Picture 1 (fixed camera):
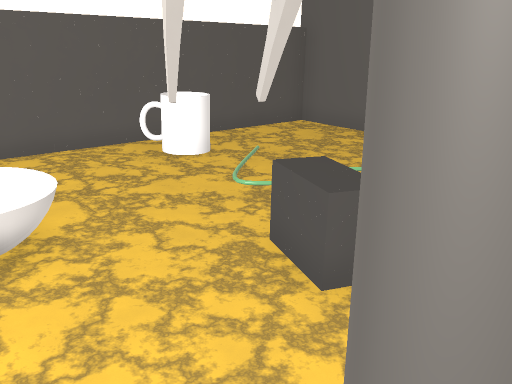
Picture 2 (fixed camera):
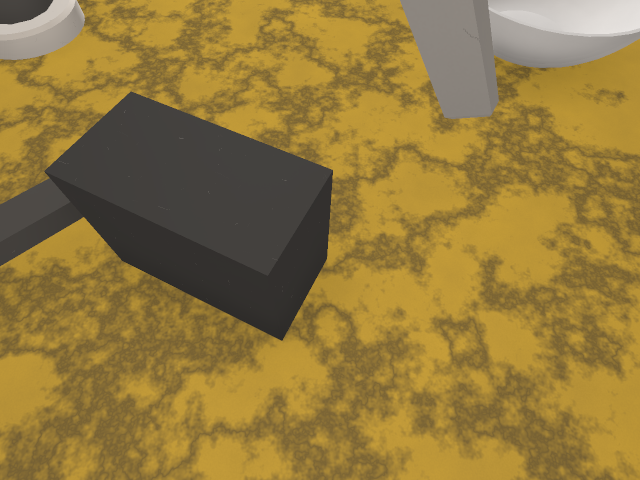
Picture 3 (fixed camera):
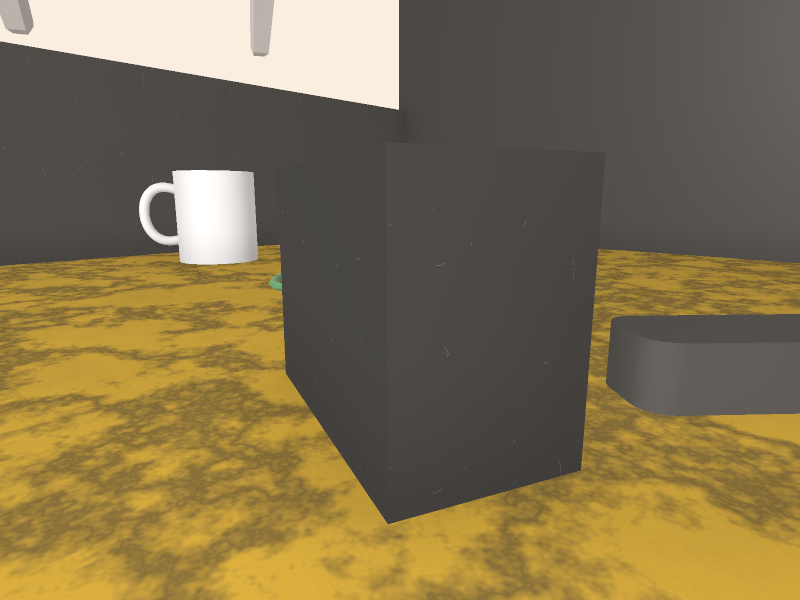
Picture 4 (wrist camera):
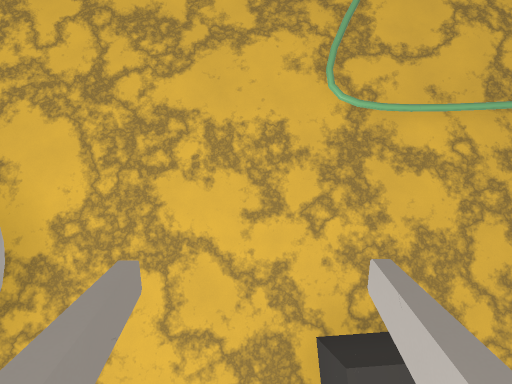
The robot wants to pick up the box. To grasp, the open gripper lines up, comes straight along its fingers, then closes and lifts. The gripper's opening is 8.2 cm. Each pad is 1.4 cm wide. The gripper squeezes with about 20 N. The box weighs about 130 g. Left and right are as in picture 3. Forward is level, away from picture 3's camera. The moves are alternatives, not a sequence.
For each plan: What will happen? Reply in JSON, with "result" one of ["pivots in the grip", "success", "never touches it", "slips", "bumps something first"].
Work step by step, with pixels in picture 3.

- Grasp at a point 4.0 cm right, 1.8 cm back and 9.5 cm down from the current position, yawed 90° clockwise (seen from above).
Open fingertips: [240, 264] and [257, 293]
Their height above the table: 3.9 cm
Way in: clear.
Between the pads: nothing. They close 0.8 cm to the side of it.
Answer: {"result": "never touches it"}

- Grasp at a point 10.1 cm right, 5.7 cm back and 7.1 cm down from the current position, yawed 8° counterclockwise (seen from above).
Open fingertips: [268, 226] and [491, 220]
Their height above the table: 6.3 cm
Way in: clear.
The fingers overlap it by 2.6 cm from their tips.
Width at the pads: 5.7 cm
Once gripped, the pads press on it about 5° from head-on.
Weight: about 130 g
Center of mass: [401, 293]
The pads can hold that.
Answer: {"result": "success"}

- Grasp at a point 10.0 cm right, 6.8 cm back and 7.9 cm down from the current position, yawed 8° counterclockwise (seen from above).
Open fingertips: [256, 258] and [492, 245]
Their height above the table: 5.5 cm
Way in: clear.
The fingers overlap it by 3.5 cm from their tips.
Width at the pads: 5.8 cm
Once gripped, the pads press on it head-on.
Weight: about 130 g
Center of mass: [401, 293]
The pads can hold that.
Answer: {"result": "success"}

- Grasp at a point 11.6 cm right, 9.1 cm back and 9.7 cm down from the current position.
Open fingertips: [294, 341] and [567, 314]
Their height above the table: 3.7 cm
Way in: clear.
The fingers overlap it by 5.2 cm from their tips.
Width at the pads: 5.7 cm
Once gripped, the pads press on it head-on.
Weight: about 130 g
Center of mass: [401, 293]
The pads can hold that.
Answer: {"result": "success"}

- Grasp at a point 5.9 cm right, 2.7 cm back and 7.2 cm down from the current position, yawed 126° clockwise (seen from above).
Open fingertips: [220, 229] and [327, 218]
Their height above the table: 6.2 cm
Way in: clear.
The fingers overlap it by 1.5 cm from their tips.
They meet a corner or a slope.
That's too steep for friction to hold.
Answer: {"result": "slips"}

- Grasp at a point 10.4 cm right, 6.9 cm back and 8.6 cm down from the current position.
Open fingertips: [268, 280] and [514, 267]
Their height above the table: 4.8 cm
Way in: clear.
The fingers overlap it by 4.3 cm from their tips.
Width at the pads: 5.6 cm
Once gripped, the pads press on it head-on.
Weight: about 130 g
Center of mass: [401, 293]
The pads can hold that.
Answer: {"result": "success"}

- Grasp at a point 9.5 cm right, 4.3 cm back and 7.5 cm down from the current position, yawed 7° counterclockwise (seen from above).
Open fingertips: [259, 235] and [469, 228]
Their height above the table: 6.0 cm
Way in: clear.
The fingers overlap it by 3.0 cm from their tips.
Width at the pads: 5.7 cm
Once gripped, the pads press on it head-on.
Weight: about 130 g
Center of mass: [401, 293]
The pads can hold that.
Answer: {"result": "success"}

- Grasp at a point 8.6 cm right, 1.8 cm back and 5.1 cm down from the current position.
Open fingertips: [249, 165] and [449, 169]
Their height above the table: 8.3 cm
Way in: clear.
The fingers overlap it by 0.3 cm from their tips.
Width at the pads: 5.6 cm
Once gripped, the pads press on it head-on.
Weight: about 130 g
Center of mass: [401, 293]
The pads can hold that.
Answer: {"result": "success"}
